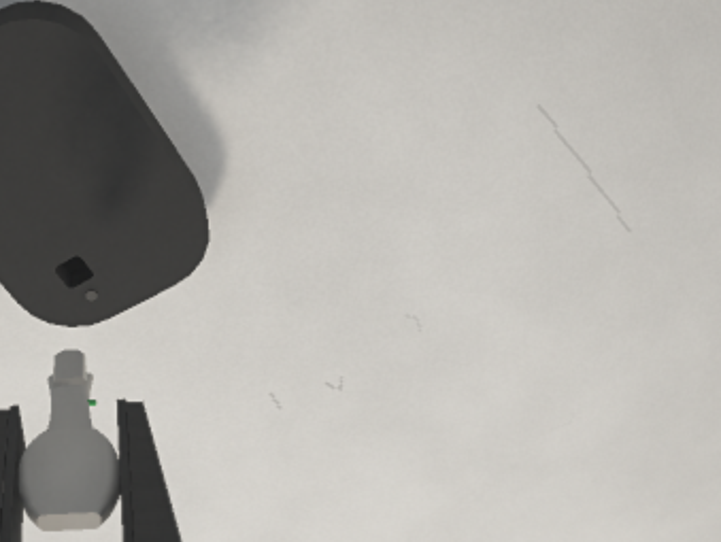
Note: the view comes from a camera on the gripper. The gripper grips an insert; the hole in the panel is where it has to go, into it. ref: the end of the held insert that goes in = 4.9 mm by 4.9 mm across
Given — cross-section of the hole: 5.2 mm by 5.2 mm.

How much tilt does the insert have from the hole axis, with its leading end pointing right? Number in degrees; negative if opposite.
0
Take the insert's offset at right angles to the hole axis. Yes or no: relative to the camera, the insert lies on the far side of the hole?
Yes
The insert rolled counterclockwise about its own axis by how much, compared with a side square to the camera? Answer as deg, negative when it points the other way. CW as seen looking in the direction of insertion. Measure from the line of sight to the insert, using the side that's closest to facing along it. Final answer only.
5
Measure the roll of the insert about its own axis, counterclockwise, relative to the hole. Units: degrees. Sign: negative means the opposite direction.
-29
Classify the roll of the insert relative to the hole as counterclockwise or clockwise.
Clockwise
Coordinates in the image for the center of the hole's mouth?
[74, 272]
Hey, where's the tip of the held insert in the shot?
[70, 356]
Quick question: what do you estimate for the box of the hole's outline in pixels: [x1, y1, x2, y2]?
[52, 254, 95, 290]
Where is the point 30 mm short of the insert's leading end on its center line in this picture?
[69, 498]
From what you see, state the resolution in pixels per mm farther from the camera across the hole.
4.9
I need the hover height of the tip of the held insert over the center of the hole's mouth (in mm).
16.7 mm
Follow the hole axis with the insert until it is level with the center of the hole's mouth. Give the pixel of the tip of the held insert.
[71, 295]
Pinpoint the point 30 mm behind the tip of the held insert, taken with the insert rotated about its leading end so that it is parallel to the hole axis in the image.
[68, 498]
